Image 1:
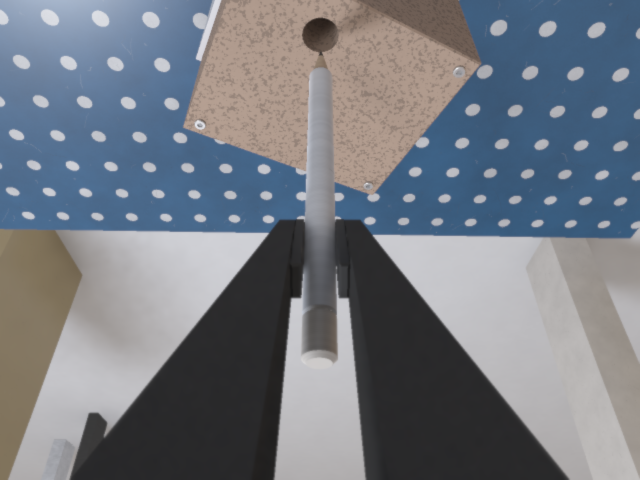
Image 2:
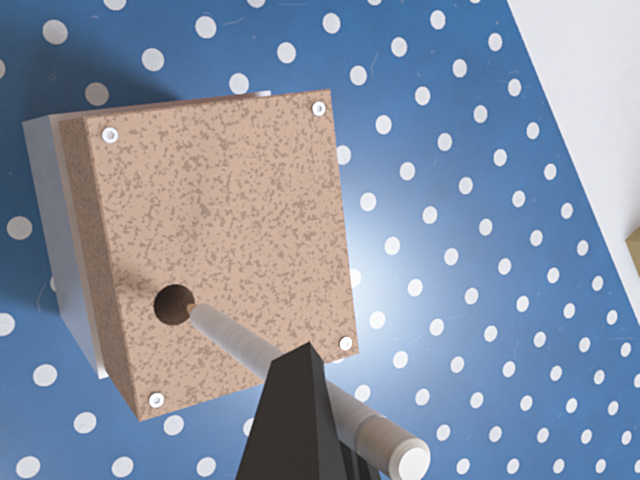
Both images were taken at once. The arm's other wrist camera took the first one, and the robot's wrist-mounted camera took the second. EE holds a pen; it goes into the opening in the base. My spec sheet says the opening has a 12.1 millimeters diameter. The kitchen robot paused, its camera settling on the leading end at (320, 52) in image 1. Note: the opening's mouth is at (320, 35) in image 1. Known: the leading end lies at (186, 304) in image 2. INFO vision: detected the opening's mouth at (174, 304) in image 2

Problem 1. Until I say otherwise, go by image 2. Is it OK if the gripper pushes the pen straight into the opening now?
Yes. It's lined up and straight, so guide it straight in.
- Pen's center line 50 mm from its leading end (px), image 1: (320, 156)
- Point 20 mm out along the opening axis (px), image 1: (320, 69)
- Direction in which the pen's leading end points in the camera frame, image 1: [0.00, -0.78, 0.63]
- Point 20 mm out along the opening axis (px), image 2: (195, 320)
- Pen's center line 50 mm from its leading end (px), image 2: (256, 354)
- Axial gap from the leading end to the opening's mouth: 7 mm
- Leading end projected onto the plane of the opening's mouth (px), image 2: (179, 299)
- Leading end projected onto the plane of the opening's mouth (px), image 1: (320, 41)
